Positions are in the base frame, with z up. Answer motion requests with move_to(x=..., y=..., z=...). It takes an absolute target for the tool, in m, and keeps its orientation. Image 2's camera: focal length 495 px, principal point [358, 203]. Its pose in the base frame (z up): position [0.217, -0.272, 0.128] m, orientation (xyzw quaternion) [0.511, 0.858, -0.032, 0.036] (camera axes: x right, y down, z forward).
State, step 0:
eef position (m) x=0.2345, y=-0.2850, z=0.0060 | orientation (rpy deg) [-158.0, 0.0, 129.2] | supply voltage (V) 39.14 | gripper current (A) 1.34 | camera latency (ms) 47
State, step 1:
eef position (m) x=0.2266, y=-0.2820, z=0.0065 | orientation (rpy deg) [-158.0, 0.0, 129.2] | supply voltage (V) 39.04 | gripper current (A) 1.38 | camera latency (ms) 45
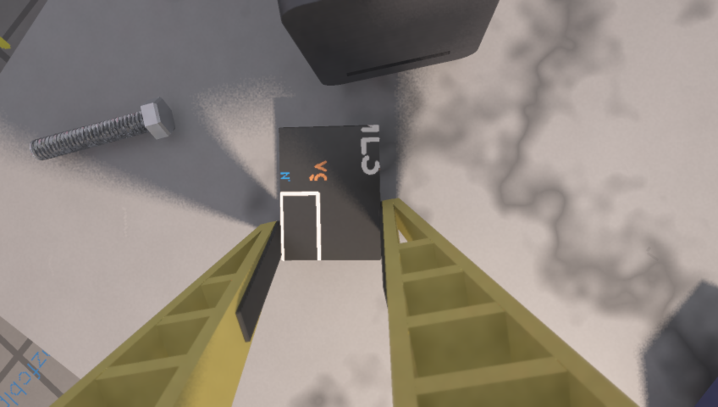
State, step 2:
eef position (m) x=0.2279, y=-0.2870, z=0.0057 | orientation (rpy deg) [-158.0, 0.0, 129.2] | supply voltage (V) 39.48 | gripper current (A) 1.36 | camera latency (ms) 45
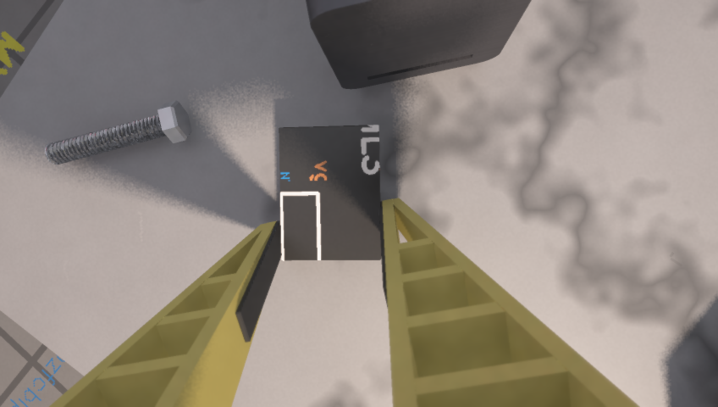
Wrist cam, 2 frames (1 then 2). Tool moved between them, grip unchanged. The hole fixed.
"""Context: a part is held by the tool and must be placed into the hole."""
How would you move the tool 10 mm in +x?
move_to(x=0.2379, y=-0.2870, z=0.0057)
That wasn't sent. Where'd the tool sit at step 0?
x=0.2345, y=-0.2850, z=0.0060
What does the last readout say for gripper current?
1.36 A
